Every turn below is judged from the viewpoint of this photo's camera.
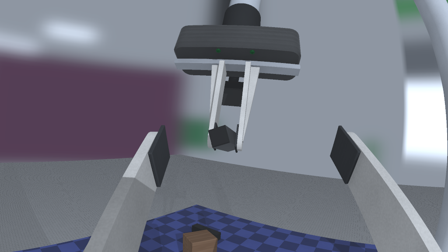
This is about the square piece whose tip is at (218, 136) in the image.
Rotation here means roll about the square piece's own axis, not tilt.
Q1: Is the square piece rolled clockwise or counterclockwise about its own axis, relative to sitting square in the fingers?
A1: Counterclockwise
